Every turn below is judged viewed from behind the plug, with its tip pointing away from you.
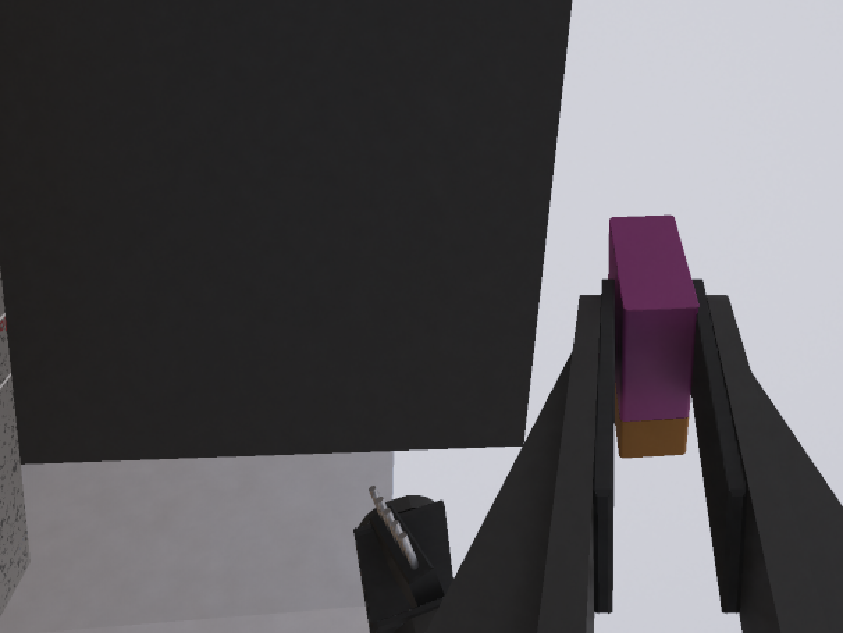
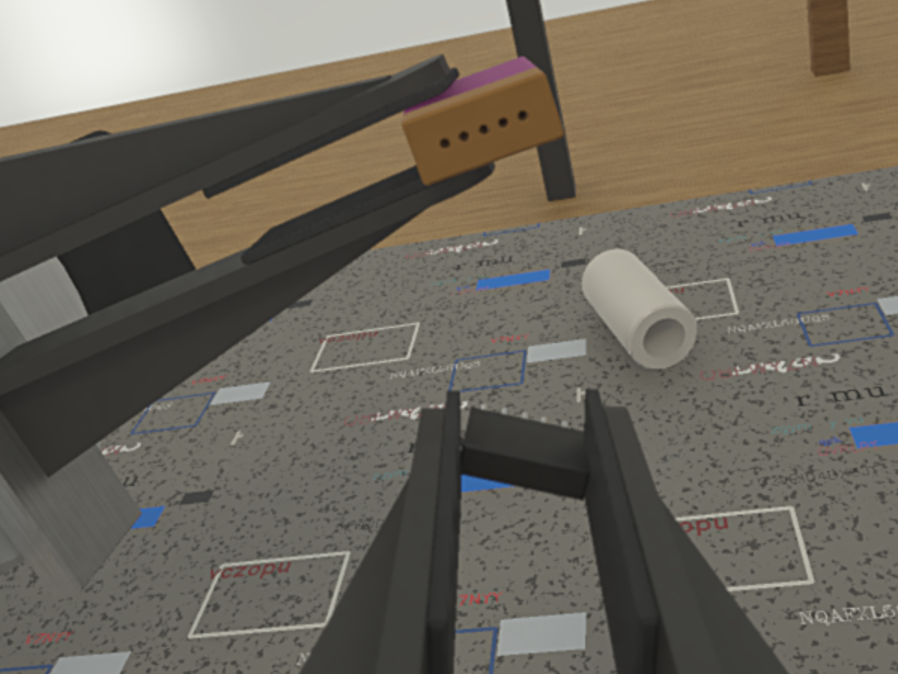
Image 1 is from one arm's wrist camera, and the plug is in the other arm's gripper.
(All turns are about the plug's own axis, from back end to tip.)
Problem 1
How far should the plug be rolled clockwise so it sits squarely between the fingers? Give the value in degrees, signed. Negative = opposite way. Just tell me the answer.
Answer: -12
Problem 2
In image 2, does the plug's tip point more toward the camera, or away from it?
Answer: away
